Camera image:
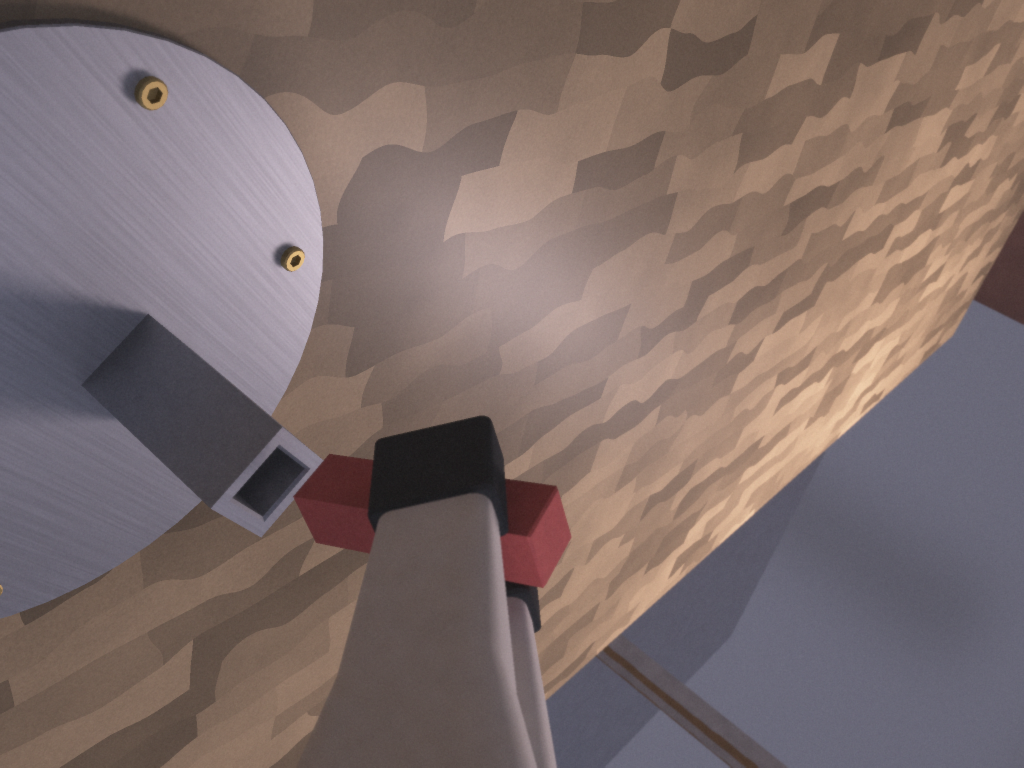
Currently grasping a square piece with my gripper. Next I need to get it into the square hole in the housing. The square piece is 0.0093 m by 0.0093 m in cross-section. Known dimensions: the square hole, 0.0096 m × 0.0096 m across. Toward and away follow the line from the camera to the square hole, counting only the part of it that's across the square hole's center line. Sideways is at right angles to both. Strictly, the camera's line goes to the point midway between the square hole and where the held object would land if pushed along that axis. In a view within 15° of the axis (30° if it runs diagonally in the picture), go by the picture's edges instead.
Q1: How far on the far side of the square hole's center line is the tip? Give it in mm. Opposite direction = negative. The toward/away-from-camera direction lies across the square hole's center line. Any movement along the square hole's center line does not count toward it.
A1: 1.3
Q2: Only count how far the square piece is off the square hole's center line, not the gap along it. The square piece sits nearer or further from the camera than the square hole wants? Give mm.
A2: Further, 1.3 mm.
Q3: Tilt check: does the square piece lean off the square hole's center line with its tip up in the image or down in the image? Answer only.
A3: Down
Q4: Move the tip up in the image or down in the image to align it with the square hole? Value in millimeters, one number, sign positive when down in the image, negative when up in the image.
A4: 3.2
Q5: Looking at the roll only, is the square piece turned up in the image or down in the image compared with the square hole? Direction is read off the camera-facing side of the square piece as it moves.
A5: Up
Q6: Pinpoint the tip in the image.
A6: (320, 497)
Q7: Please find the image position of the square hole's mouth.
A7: (271, 484)
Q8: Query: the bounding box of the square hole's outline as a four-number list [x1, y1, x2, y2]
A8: [233, 448, 306, 518]
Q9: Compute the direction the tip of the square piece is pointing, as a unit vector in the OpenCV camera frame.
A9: [-0.87, -0.08, 0.48]
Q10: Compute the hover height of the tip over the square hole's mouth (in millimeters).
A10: 7.1
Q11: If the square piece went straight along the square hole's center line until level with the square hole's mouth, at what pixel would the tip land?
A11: (290, 471)
